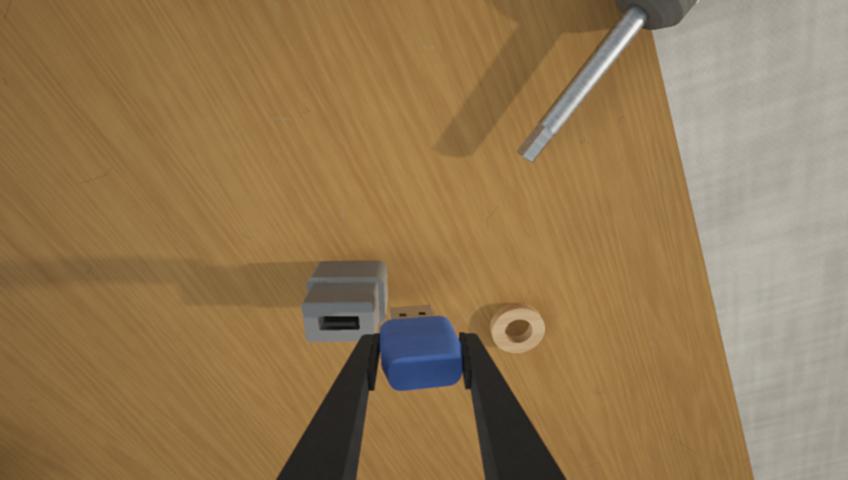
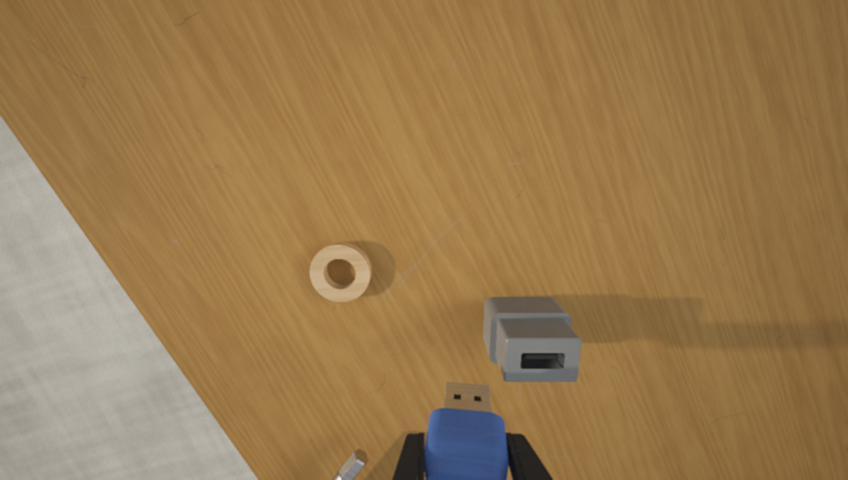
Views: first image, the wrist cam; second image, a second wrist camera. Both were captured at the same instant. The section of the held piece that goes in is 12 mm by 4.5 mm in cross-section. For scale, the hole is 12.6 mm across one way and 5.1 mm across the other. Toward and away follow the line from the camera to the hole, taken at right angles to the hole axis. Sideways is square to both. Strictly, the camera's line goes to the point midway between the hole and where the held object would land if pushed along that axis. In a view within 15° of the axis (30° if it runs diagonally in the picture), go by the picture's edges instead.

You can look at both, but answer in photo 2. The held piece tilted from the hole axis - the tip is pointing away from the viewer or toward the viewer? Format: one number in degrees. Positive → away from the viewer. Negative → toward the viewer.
-3

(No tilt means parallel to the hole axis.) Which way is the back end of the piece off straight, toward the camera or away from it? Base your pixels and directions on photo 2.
Away from the camera, by 3°.

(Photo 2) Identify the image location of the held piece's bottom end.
(467, 389)

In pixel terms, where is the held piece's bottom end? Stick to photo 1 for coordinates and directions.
(410, 312)

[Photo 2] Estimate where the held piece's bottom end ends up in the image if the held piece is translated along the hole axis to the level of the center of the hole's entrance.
(465, 380)

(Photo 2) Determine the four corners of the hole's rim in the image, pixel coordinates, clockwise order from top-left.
(521, 353), (565, 353), (563, 368), (520, 368)

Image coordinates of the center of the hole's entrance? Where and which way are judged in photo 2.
(542, 361)

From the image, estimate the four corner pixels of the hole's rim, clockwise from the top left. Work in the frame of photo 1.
(317, 316), (359, 315), (360, 330), (319, 330)

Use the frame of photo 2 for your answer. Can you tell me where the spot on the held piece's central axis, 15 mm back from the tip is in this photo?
(466, 433)

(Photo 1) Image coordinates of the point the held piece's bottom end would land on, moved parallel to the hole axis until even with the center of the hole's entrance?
(410, 304)

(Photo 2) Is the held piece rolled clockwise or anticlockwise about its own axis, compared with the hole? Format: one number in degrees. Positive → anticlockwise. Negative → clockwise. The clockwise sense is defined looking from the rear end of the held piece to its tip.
0

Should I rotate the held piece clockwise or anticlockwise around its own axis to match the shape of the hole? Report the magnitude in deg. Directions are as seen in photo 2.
0°

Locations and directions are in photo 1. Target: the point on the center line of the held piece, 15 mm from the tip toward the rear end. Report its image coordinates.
(417, 338)

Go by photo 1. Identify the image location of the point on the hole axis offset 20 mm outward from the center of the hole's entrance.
(323, 367)

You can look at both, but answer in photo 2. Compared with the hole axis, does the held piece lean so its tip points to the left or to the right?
right

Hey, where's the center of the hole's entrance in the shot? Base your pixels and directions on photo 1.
(338, 323)

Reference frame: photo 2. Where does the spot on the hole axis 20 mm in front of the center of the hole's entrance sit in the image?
(569, 407)

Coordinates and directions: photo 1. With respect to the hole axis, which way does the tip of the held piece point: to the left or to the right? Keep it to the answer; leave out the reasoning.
left
